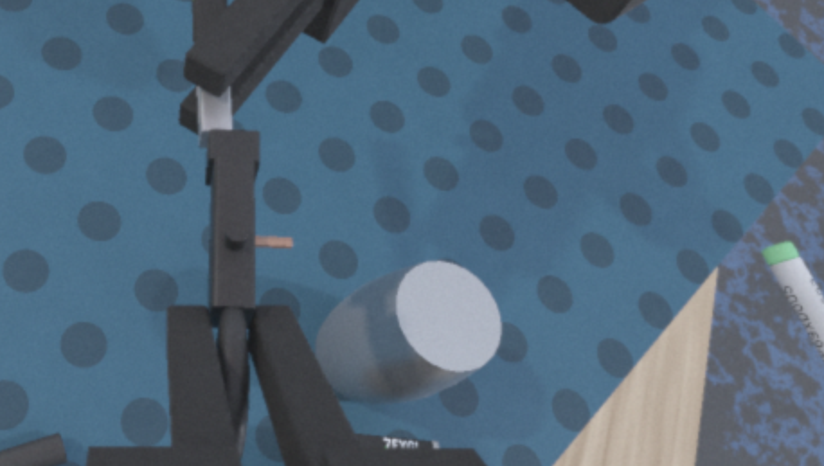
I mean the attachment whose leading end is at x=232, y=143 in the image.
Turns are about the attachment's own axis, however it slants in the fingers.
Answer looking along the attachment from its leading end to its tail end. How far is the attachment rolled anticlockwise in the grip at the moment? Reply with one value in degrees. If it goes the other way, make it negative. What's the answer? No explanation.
0
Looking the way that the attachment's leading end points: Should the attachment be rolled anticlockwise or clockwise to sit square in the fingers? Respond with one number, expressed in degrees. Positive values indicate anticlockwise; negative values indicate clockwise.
0
